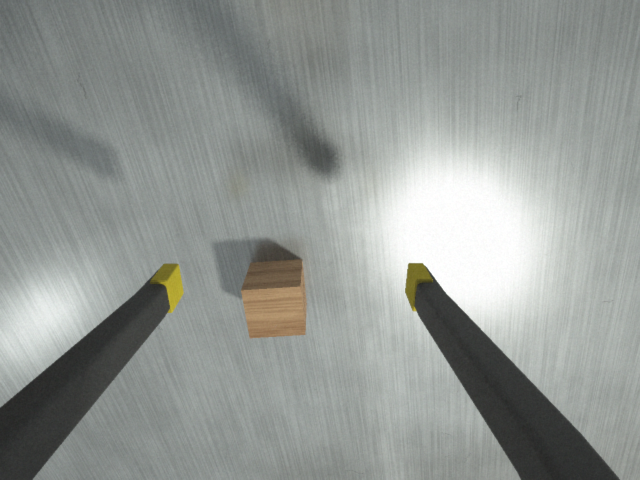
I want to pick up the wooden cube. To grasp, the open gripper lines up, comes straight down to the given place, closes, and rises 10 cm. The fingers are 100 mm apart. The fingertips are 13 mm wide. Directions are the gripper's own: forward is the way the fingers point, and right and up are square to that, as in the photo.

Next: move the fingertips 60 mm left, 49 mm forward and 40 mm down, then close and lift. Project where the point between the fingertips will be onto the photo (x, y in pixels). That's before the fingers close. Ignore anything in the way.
(200, 296)

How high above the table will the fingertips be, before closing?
18 mm

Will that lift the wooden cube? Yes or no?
No

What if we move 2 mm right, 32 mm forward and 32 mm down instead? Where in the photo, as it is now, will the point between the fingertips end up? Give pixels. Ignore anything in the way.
(302, 299)

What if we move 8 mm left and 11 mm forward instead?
(278, 266)
